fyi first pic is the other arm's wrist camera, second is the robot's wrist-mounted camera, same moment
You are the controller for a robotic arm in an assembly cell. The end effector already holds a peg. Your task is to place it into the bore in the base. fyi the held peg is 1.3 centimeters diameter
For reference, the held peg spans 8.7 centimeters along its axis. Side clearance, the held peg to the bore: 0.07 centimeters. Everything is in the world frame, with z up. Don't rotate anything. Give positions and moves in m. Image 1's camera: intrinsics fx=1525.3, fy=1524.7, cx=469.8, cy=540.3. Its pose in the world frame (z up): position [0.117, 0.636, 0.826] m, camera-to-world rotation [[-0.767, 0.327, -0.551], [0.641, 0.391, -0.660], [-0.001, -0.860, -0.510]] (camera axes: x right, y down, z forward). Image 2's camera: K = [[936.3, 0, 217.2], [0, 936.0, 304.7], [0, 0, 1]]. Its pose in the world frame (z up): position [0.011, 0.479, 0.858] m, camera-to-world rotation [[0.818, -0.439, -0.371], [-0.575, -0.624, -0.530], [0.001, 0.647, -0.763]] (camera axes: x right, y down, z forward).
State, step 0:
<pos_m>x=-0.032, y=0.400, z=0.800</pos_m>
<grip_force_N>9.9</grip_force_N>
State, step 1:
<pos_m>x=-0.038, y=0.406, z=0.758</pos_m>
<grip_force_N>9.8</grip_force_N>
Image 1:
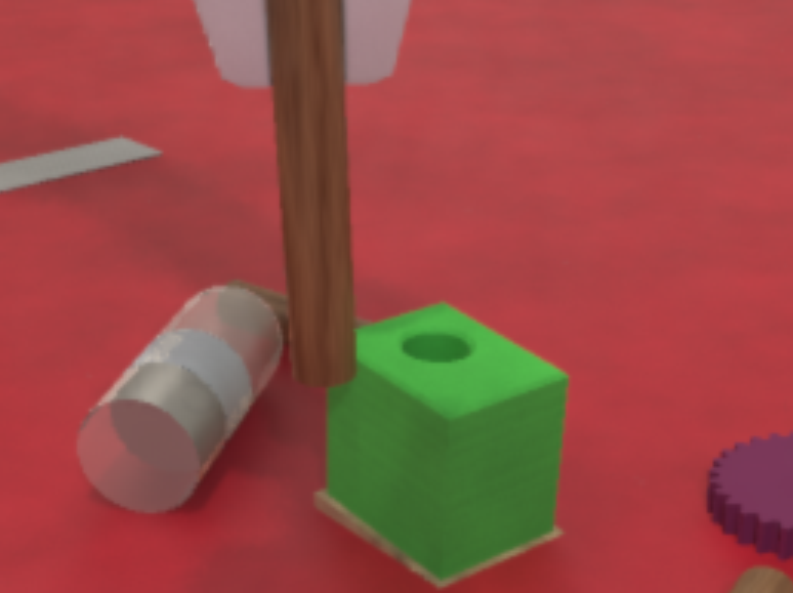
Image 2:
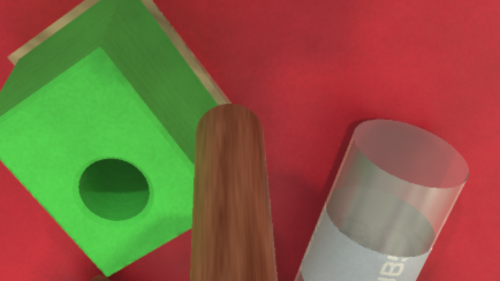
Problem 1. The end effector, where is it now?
x=-0.038, y=0.406, z=0.758
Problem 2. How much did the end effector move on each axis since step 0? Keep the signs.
x=-0.006, y=0.006, z=-0.042
